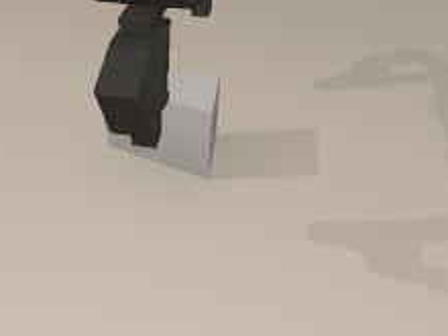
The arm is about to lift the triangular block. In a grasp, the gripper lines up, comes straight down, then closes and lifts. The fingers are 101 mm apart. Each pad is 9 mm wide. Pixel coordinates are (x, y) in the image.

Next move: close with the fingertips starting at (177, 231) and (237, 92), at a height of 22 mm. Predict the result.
A finger catches its edge, and pushes it aside.
